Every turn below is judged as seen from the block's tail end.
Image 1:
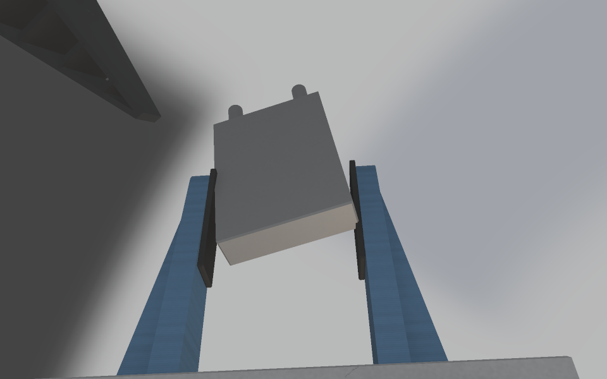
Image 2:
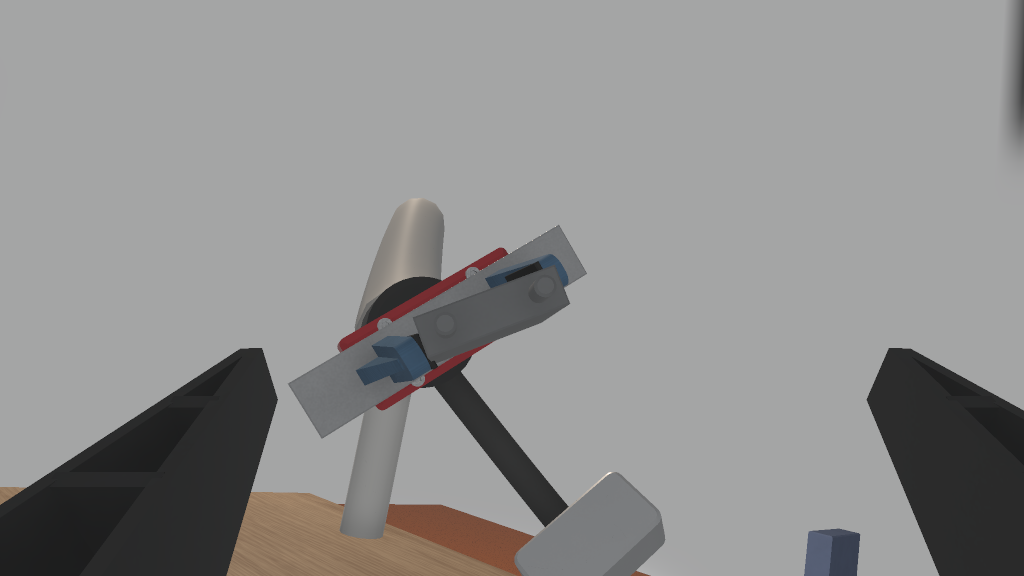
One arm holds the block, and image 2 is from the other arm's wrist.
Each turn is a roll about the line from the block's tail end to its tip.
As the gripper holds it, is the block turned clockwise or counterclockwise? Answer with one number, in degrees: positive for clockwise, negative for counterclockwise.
-11
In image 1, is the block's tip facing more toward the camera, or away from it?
Away
